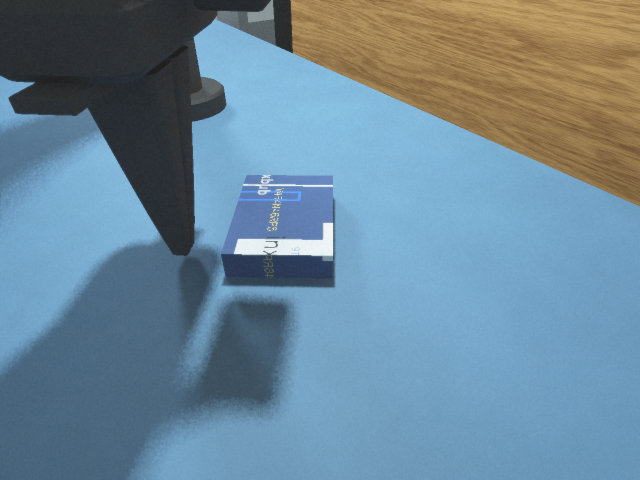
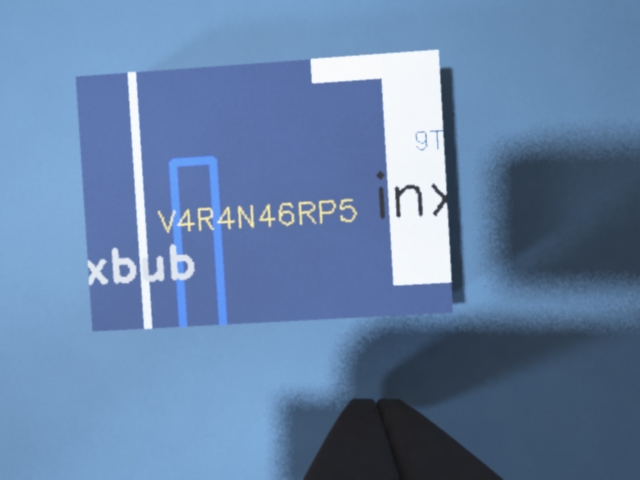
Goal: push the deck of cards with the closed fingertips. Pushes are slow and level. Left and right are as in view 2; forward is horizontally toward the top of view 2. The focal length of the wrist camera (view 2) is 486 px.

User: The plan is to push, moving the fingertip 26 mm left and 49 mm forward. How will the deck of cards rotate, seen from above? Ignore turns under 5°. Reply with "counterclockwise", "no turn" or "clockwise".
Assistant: no turn
